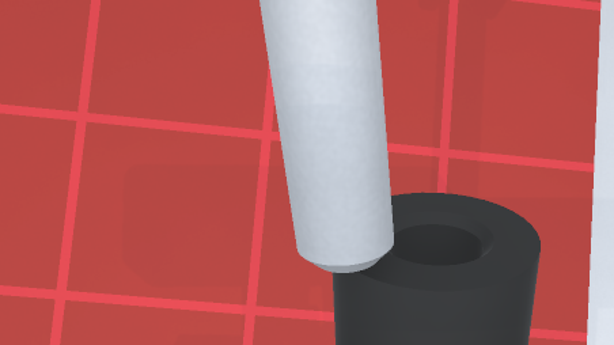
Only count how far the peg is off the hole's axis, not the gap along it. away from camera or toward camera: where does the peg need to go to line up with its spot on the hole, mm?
away from camera, 7 mm
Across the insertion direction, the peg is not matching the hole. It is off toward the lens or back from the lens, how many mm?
Toward the lens, 7 mm.
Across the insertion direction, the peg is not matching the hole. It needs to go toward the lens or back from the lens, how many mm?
Back from the lens, 7 mm.
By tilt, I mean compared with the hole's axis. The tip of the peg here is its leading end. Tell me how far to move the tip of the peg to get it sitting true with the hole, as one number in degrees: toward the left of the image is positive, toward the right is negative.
4.4°
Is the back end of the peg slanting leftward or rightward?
It slants leftward.
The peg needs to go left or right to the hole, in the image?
Right
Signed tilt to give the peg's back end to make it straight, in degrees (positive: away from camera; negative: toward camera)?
-1.9°
